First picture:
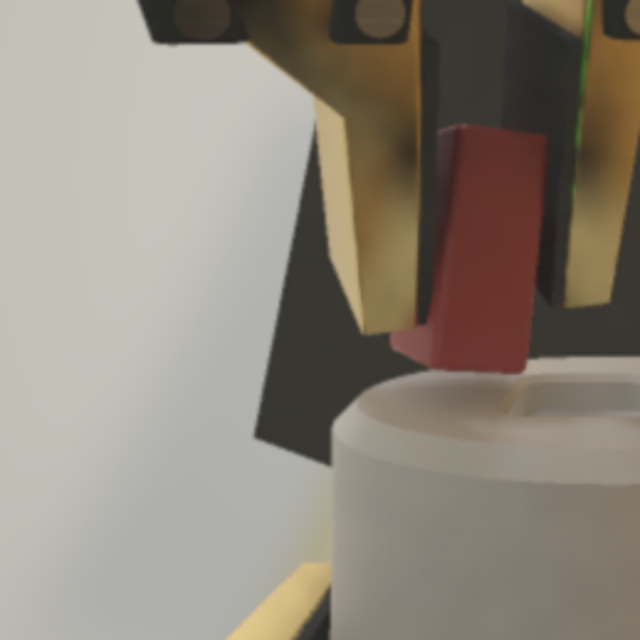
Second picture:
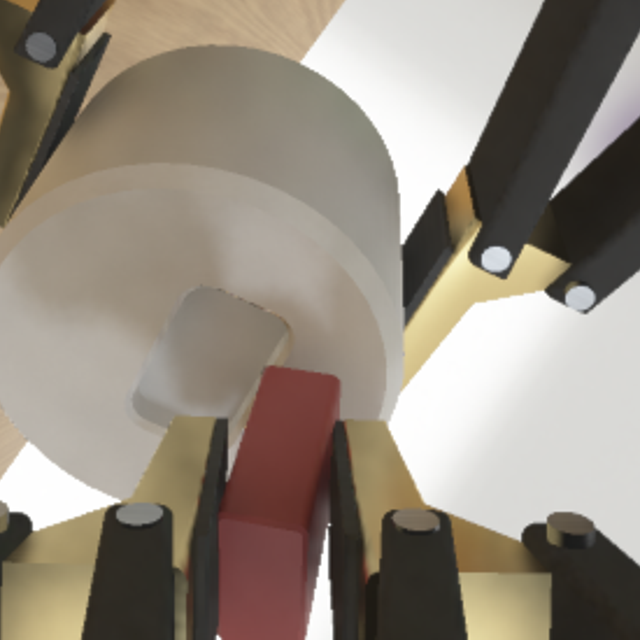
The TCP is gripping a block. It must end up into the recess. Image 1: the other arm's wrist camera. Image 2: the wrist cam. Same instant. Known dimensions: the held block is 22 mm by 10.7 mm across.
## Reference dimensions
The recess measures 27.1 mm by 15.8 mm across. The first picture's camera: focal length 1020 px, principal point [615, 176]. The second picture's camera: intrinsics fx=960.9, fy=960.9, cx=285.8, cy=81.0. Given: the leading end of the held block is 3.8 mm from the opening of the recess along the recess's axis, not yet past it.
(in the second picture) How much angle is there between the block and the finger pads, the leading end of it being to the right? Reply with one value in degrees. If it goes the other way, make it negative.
11
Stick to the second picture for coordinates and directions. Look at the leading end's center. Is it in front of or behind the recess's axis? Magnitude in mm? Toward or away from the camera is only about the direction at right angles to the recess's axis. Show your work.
The second picture: leading end at [301, 429], recess at [206, 373]
The first picture: leading end at [453, 360], recess at [583, 392]
Let g be the gap along the axis, d the offset away from the second picture's camera, and s the offset to the right in the second picture
s ≈ 14.6 mm
In the second picture it looks 4.2 mm out along the axis: 0.67 g + 0.74 d - 0.06 s = 4.2
In the first picture it looks 3.7 mm out along the axis: 0.99 g + 0.16 d - 0.04 s = 3.7
Solving: g = 3.8 mm, d = 3.4 mm
Answer: 3.4 mm behind
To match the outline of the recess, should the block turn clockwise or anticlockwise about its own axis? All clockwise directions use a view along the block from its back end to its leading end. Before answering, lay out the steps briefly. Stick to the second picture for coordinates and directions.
Across its leading end, its midline runs from [267, 423] to [335, 434]
Matched to the recess, that would run from [270, 413] to [331, 444]
So it's rolled about 24° anticlockwise
Answer: clockwise
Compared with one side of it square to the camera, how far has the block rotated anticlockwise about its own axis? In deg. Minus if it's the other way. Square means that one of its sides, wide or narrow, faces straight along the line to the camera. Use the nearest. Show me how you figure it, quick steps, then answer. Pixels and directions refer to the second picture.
Across its leading end, its midline runs from [267, 423] to [335, 434]
Square to the camera, that would run from [268, 419] to [334, 438]
So it's rolled about 9° anticlockwise
Answer: 9
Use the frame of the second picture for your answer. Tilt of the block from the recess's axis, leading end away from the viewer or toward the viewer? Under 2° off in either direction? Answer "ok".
ok
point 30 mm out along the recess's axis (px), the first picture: [583, 134]
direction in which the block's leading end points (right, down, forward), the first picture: [-0.09, 0.99, -0.09]
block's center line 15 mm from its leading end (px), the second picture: [279, 514]
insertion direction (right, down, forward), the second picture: [0.10, -0.40, 0.91]
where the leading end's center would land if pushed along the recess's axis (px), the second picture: [303, 409]
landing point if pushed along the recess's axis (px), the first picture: [453, 394]
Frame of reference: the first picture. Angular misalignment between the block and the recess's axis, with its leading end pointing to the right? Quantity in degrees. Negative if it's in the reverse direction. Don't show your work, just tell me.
-6
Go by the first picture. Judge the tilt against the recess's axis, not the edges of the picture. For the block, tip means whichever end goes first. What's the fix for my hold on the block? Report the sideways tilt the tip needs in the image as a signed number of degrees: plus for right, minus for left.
6°
